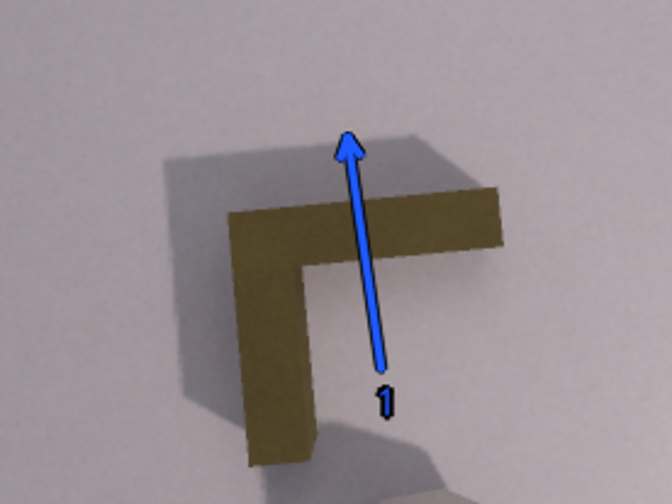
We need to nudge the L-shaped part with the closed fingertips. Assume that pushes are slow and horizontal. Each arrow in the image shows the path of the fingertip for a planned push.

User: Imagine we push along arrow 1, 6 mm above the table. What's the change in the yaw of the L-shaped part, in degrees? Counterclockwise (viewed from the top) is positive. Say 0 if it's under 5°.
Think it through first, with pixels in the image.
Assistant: The push goes from (381, 368) to (347, 137).
In the image, it goes mostly up.
The center of mass is at (329, 281).
The push's line passes right of the center of mass.
Pushing up, right of the center of mass, turns it counterclockwise.
Answer: 30
